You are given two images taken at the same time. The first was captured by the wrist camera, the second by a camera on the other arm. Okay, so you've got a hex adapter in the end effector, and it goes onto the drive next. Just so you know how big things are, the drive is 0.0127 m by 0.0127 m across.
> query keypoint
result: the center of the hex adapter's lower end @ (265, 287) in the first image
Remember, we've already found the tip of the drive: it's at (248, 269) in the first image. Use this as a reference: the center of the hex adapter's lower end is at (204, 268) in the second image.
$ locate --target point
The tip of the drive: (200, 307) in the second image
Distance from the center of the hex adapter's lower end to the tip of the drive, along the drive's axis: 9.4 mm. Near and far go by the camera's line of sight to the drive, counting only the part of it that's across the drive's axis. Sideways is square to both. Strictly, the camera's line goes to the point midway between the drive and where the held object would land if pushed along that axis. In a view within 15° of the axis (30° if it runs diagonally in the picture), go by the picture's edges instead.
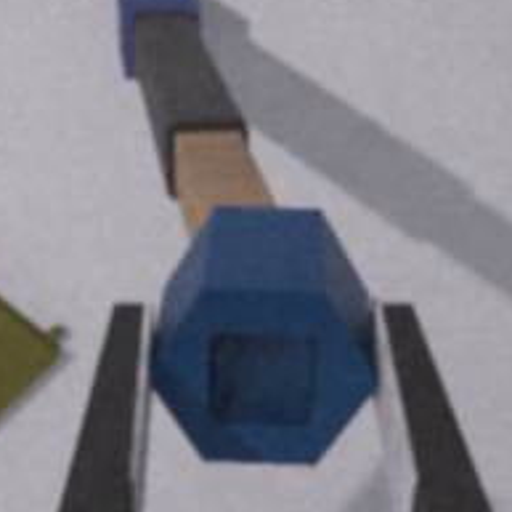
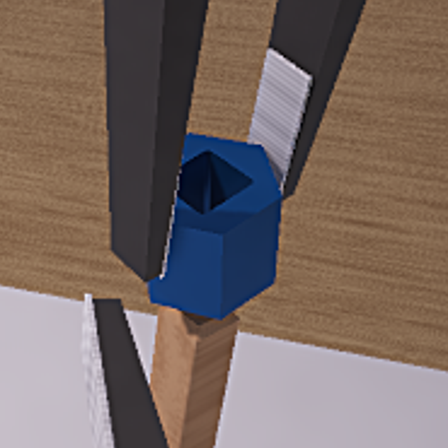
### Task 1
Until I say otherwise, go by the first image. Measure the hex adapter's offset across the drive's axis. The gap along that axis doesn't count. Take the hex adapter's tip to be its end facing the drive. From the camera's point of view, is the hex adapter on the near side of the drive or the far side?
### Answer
The near side.

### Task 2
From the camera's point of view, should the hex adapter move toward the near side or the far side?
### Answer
Toward the far side.

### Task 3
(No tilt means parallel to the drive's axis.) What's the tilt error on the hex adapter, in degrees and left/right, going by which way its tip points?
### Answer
11.2° right

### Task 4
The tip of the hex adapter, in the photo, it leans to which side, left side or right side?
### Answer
right

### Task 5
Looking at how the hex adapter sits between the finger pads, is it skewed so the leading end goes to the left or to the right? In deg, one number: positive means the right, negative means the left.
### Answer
3.4
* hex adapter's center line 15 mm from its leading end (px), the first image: (263, 341)
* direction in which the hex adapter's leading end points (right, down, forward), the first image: [0.06, -0.48, 0.87]
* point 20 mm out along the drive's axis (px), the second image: (211, 232)
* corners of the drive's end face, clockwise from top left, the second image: (164, 303), (201, 285), (235, 311), (198, 330)
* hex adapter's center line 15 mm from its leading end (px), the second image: (205, 217)
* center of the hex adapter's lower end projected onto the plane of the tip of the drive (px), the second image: (199, 301)
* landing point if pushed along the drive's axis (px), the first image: (255, 260)
